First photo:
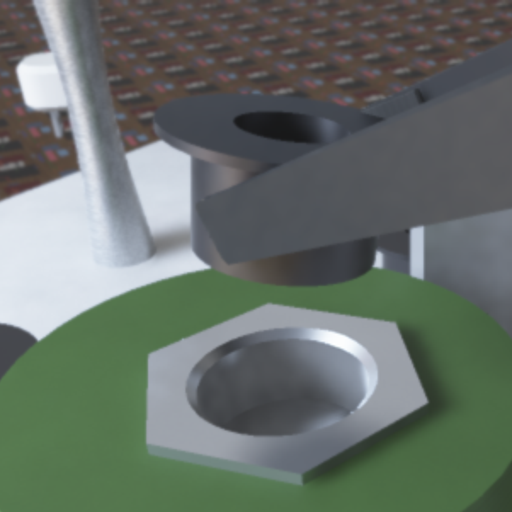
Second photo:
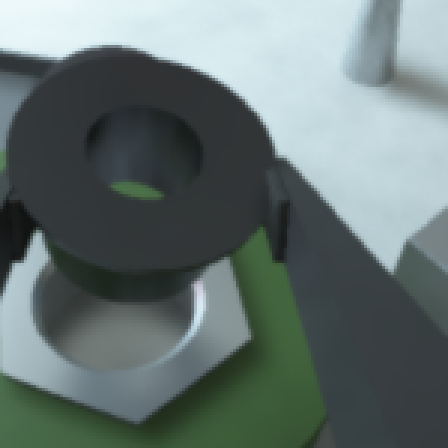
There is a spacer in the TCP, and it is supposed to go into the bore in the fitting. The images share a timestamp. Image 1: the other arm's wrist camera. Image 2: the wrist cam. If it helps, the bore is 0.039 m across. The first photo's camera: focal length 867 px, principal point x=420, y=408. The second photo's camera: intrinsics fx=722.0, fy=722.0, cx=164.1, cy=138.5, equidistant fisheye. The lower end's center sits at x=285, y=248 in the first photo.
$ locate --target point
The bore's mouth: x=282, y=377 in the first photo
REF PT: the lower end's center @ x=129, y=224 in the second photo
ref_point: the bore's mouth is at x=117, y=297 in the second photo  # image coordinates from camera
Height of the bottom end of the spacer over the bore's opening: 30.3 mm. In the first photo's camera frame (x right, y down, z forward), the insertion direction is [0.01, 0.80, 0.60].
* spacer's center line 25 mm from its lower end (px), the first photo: x=292, y=126
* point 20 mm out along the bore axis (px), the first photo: x=273, y=299
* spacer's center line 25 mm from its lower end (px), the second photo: x=144, y=149
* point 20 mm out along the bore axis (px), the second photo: x=112, y=248
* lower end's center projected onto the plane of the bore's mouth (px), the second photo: x=134, y=301
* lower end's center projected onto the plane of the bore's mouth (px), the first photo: x=298, y=369
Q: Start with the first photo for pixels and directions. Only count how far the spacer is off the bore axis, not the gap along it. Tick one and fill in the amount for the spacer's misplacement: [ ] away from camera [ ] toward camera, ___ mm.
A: Away from camera, 2.6 mm
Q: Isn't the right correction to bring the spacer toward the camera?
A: Yes
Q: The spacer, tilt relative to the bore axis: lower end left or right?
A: left
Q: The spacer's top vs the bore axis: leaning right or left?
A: right
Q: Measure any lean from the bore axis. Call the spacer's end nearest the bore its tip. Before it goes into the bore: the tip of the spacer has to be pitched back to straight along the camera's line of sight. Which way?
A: Away from the lens
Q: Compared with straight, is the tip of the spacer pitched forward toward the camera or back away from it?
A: The tip is pitched forward toward the camera.
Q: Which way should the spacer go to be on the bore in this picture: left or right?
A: left
